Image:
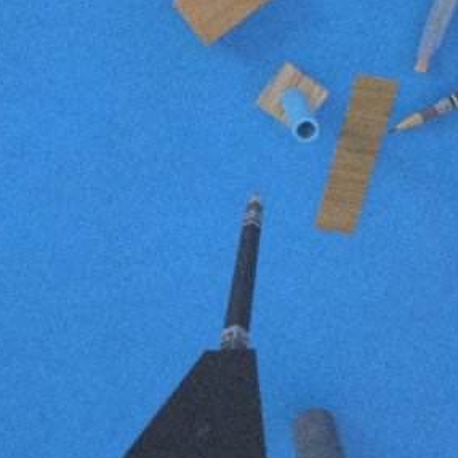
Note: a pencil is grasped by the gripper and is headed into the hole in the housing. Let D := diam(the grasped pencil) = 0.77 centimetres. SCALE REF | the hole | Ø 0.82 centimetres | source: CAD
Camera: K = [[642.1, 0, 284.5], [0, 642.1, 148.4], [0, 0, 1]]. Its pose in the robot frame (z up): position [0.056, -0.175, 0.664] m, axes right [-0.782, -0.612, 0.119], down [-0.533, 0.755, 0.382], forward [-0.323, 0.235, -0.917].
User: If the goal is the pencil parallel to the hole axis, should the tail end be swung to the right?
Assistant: Yes
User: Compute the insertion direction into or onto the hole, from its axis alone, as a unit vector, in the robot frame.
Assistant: [0.00, 0.00, -1.00]
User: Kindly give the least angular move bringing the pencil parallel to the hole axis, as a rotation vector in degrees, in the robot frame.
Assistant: [-1, -10, 0]
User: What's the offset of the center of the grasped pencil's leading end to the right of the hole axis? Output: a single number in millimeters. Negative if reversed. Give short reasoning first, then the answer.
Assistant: Leading end at [256, 193], hole at [306, 130]
Gap along the axis ≈ 26.9 mm
Pushed straight in, it lands at [252, 166]
Its miss has a component of 62.3 px to the left
Scale that way ≈ 2.23 px/mm
Offset = 62.3 / 2.23 = 27.9 mm
Answer: -27.9
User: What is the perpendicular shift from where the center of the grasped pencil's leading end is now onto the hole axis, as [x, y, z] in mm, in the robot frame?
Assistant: [-9.3, -28.0, 0.0]
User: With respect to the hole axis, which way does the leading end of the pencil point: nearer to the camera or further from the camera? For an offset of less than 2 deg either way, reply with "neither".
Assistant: Further
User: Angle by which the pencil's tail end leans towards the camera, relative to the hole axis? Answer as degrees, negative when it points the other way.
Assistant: 8
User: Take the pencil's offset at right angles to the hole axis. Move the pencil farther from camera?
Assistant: No
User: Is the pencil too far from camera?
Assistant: Yes
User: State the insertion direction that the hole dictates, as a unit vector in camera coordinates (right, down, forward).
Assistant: [-0.12, -0.38, 0.92]
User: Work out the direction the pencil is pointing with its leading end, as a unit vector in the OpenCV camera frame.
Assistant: [0.01, -0.28, 0.96]
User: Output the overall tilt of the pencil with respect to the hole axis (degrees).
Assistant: 10 deg
